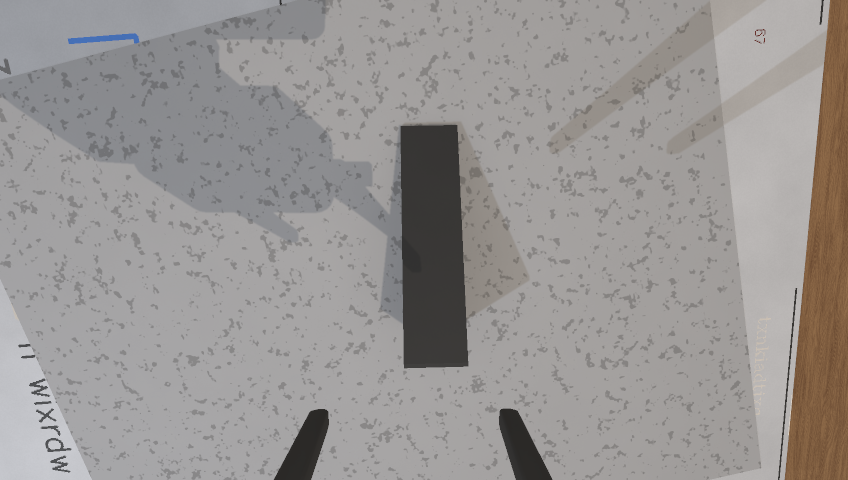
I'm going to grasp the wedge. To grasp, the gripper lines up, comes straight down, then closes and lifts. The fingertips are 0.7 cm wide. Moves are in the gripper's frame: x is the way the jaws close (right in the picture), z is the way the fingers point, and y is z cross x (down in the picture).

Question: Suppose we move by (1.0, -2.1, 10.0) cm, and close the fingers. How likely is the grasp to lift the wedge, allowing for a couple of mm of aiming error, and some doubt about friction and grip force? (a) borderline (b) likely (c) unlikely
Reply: b

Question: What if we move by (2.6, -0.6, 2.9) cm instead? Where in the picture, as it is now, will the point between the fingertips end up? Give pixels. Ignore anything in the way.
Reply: (490, 350)

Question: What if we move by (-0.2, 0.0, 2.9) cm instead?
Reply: (407, 367)

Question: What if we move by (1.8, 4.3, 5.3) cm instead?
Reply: (457, 434)

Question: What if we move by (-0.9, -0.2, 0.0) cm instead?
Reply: (383, 412)
